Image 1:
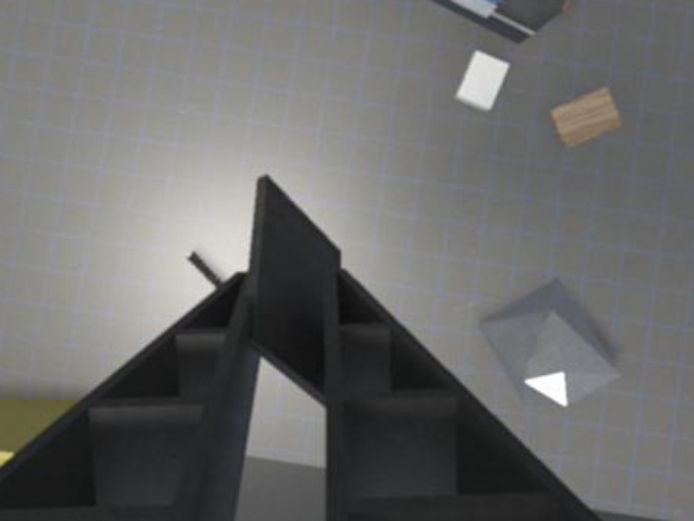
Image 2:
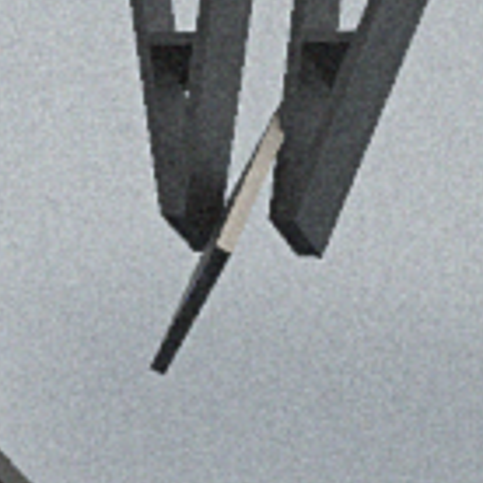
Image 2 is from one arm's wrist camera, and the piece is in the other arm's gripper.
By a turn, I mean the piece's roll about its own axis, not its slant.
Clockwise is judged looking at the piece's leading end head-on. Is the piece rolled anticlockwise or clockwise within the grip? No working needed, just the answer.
Clockwise
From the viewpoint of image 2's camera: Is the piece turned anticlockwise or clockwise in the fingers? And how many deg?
Clockwise, 31.0°
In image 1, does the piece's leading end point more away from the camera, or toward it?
Away
